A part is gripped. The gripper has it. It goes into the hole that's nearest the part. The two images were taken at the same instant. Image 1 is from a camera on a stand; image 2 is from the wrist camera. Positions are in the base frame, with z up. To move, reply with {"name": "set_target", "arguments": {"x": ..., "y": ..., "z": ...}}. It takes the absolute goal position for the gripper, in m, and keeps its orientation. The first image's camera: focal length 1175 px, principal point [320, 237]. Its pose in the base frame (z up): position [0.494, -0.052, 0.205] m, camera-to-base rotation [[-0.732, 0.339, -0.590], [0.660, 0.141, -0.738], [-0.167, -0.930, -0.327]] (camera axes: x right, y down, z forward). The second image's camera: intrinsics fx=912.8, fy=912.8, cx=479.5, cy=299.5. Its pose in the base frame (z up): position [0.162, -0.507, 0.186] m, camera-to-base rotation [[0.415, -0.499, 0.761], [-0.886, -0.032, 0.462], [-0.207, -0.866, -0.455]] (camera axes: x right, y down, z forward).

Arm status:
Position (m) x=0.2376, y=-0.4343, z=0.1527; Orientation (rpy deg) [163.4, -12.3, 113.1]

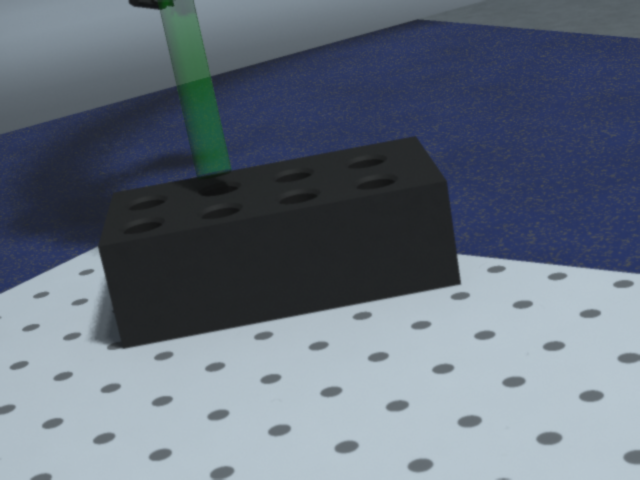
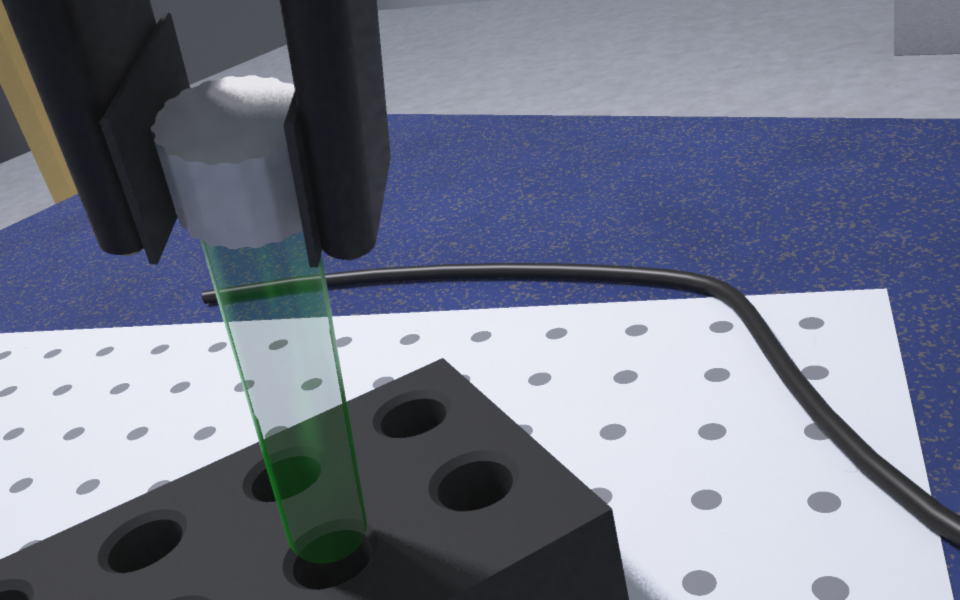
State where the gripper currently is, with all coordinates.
x=0.2376, y=-0.4343, z=0.1527
